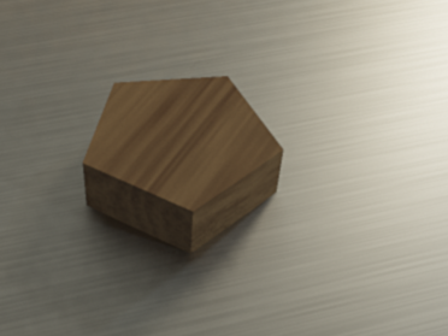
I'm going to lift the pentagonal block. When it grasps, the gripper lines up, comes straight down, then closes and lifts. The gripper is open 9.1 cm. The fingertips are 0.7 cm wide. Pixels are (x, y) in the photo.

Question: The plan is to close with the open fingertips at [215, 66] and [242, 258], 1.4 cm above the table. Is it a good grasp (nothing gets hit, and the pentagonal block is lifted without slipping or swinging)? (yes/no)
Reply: yes
